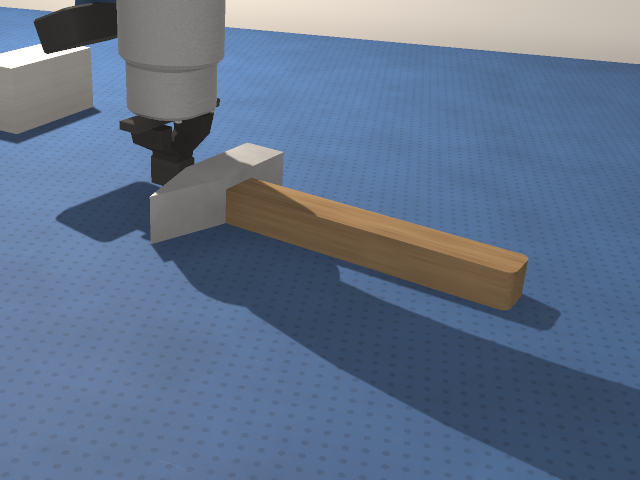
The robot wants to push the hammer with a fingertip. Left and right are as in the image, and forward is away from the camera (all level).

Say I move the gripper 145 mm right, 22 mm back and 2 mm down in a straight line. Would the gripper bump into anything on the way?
Yes
